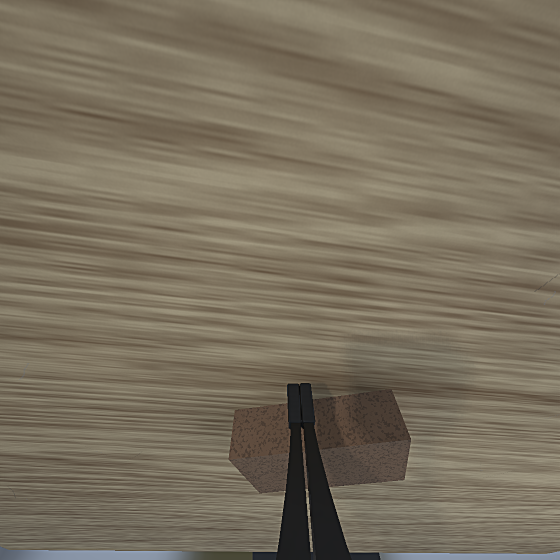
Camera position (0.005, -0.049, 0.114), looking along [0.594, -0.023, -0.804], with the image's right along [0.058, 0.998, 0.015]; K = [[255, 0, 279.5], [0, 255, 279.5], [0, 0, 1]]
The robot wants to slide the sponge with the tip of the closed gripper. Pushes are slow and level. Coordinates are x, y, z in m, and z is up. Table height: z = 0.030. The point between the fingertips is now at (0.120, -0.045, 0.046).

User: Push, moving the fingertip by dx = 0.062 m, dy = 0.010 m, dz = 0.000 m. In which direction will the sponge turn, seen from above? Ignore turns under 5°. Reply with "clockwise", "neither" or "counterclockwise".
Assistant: neither
